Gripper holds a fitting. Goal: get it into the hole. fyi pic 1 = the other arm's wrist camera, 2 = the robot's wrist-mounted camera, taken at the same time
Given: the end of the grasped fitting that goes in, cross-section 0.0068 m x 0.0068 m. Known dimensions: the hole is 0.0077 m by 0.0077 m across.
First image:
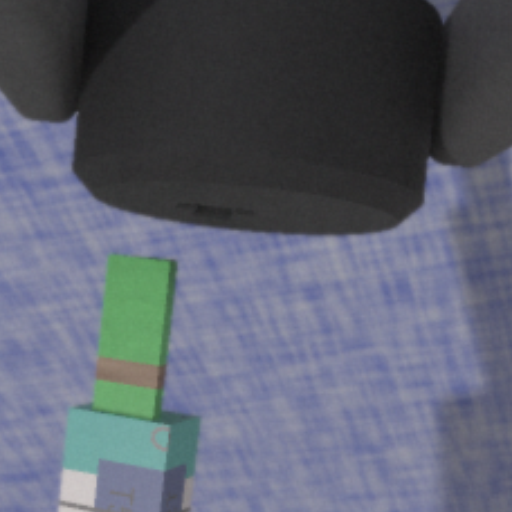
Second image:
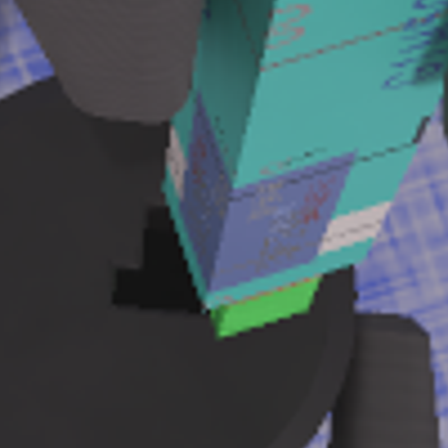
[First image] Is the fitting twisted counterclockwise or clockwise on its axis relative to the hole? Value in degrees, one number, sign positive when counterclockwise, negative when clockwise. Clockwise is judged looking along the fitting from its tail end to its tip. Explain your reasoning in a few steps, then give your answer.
Across its tip, its midline runs from (122, 254) to (183, 262)
Matched to the hole, that would run from (119, 254) to (185, 261)
So it's rolled about 23° counterclockwise
=> +23

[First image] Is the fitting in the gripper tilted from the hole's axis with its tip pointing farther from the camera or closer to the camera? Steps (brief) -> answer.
If it were straight, the fitting would be seen about 84° from end-on
It's seen about 92° from end-on
Its tail end leans 92 - 84 = 8° farther from the camera, so its tip points closer to the camera
=> Closer

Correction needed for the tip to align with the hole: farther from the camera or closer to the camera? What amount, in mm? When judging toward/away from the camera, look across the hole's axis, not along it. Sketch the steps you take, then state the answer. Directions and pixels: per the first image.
Tip at (152, 258), hole at (214, 212)
Gap along the axis ≈ 5.5 mm
Pushed straight in, it lands at (157, 204)
Its miss has a component of 2.5 px closer to the camera
Scale that way ≈ 1.42 px/mm
Offset = 2.5 / 1.42 = 1.8 mm
=> Farther, 1.8 mm

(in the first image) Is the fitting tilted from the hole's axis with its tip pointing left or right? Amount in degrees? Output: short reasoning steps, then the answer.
Tip at (152, 258)
20 mm back along its center line: (131, 450)
If it were straight, that would be at (133, 453)
The difference has a component of 2.5 px left
At about 9.74 px/mm, that's 2.5 / 9.74 = 0.3 mm
Its tail end leans asin(0.3 / 20) = 1° that way, so its tip points right
=> Right, 1°

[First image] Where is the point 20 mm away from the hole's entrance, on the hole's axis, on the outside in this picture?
(195, 405)

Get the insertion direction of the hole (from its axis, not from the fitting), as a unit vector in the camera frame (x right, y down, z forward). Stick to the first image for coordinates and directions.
[0.10, -0.99, -0.03]

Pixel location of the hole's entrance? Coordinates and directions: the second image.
(167, 257)

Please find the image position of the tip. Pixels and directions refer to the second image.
(247, 281)

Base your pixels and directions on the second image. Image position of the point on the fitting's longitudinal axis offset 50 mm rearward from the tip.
(312, 61)

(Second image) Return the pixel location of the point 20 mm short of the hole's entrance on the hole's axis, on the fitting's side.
(172, 226)

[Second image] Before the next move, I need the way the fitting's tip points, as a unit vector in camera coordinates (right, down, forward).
[-0.08, 0.07, 0.99]

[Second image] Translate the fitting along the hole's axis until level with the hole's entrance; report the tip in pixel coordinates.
(244, 288)

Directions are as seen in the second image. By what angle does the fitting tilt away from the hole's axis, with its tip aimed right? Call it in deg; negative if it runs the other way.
-1

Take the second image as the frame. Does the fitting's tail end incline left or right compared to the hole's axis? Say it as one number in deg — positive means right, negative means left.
+1
